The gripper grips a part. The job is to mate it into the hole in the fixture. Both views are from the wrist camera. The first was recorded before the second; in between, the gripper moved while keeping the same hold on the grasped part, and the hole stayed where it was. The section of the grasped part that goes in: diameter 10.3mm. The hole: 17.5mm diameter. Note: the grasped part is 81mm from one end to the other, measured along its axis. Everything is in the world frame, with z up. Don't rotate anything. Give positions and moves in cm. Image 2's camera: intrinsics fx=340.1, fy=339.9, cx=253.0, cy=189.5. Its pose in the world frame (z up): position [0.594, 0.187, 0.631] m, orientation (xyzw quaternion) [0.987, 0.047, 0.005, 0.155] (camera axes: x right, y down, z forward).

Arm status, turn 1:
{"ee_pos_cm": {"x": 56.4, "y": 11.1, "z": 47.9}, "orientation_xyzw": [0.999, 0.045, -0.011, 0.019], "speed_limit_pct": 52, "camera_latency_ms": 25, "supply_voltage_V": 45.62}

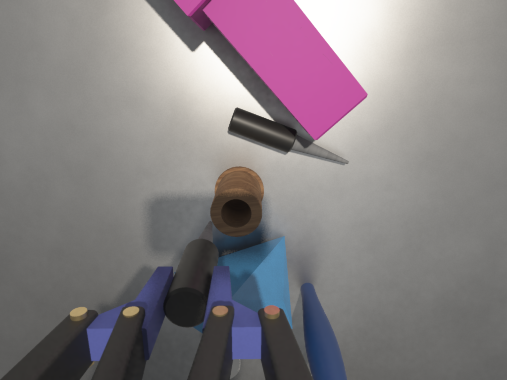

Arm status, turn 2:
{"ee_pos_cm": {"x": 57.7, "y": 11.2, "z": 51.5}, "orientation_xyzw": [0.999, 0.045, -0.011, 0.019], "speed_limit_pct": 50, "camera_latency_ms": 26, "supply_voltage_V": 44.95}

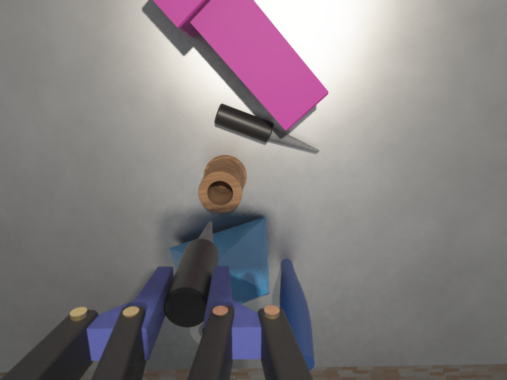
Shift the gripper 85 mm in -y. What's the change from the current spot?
{"x": 0.0, "y": -8.5, "z": 0.0}
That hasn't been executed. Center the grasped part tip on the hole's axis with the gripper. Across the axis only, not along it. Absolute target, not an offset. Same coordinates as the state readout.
{"x": 57.8, "y": 11.6, "z": 51.5}
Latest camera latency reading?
26 ms
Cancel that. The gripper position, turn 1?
{"x": 56.4, "y": 11.1, "z": 47.9}
